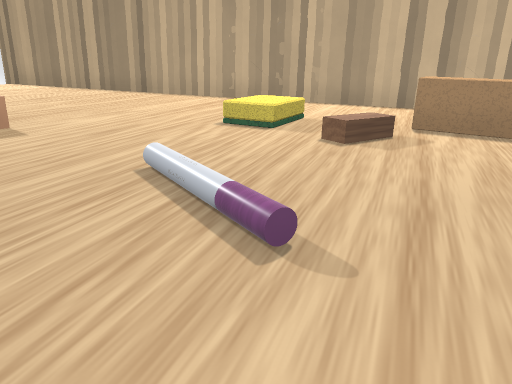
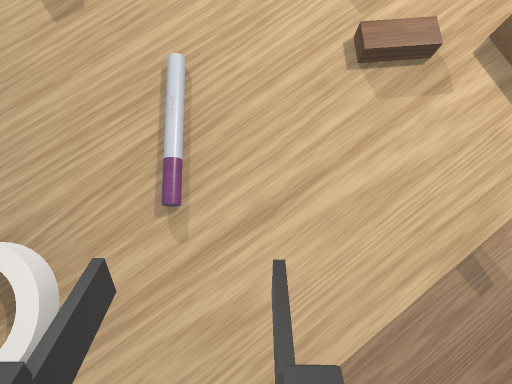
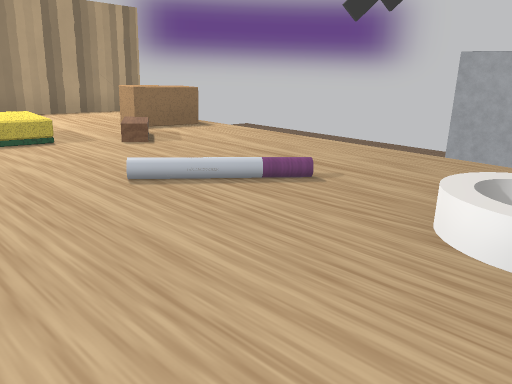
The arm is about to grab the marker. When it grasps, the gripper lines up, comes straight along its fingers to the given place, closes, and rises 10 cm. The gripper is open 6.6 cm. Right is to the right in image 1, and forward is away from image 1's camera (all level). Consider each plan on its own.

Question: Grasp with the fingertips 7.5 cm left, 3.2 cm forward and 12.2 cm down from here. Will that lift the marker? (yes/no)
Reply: yes

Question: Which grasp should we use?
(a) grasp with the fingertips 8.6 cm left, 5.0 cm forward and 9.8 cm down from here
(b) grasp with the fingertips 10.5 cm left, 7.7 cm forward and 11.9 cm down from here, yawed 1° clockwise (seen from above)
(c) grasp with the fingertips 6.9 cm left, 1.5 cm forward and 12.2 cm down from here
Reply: (b)

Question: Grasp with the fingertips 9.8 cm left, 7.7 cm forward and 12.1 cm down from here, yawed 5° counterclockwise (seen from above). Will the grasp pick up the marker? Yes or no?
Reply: Yes

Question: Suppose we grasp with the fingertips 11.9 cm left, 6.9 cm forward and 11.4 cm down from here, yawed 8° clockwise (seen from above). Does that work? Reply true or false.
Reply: false

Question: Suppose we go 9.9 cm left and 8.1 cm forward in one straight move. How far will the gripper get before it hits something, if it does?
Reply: All the way

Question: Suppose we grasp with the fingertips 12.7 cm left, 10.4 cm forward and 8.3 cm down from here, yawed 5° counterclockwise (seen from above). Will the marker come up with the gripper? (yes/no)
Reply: no

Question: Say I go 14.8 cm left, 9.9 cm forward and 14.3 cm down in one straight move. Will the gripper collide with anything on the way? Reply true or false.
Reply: true

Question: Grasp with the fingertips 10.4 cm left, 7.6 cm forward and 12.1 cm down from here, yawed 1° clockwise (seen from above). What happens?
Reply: It's held firmly, and lifts cleanly.

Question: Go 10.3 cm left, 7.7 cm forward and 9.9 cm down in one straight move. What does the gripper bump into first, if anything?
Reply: Nothing
